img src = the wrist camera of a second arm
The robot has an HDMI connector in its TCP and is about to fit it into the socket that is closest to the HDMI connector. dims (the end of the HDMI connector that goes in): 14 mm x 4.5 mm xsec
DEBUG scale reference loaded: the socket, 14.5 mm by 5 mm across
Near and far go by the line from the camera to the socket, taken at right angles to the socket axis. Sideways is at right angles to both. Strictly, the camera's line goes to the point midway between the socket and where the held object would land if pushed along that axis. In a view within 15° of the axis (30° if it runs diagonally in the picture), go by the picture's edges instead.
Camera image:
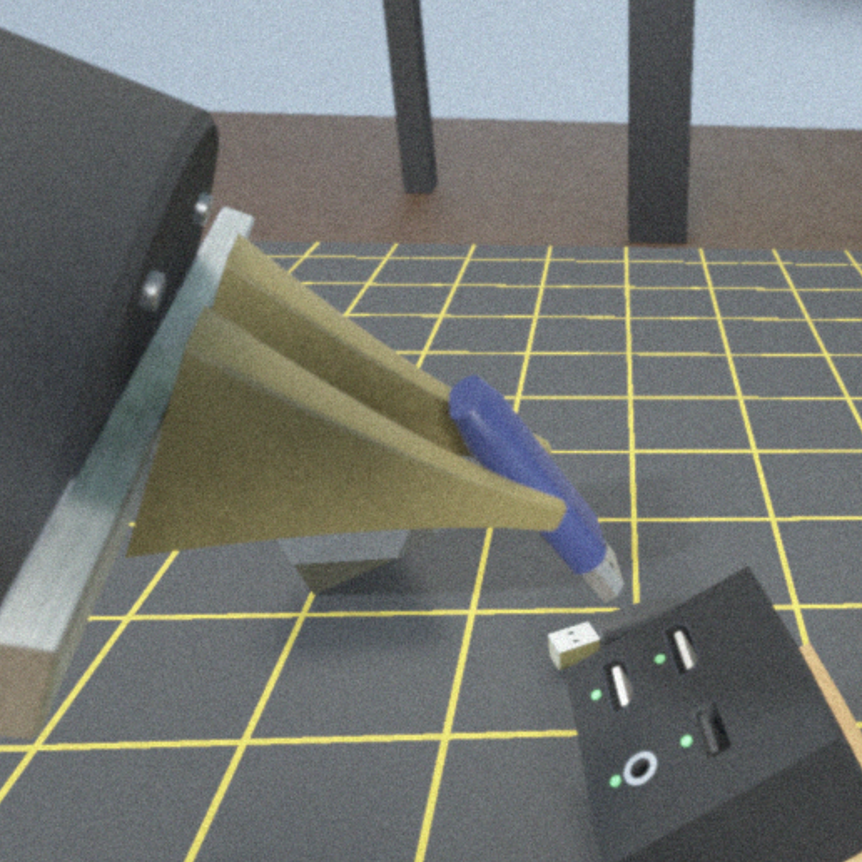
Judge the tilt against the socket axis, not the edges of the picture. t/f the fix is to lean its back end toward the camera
false

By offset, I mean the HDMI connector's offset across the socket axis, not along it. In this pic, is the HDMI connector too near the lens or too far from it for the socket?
Too near

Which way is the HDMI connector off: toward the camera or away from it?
Toward the camera, 3 mm.

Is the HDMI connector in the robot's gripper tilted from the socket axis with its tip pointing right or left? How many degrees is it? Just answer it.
Right, 2°

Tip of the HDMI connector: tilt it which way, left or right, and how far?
2° to the left
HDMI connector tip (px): [609, 574]
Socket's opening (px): [682, 647]
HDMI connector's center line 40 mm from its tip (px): [490, 427]
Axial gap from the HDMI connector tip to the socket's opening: 29 mm
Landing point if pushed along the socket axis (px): [676, 665]
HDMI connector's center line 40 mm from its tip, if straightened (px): [494, 419]
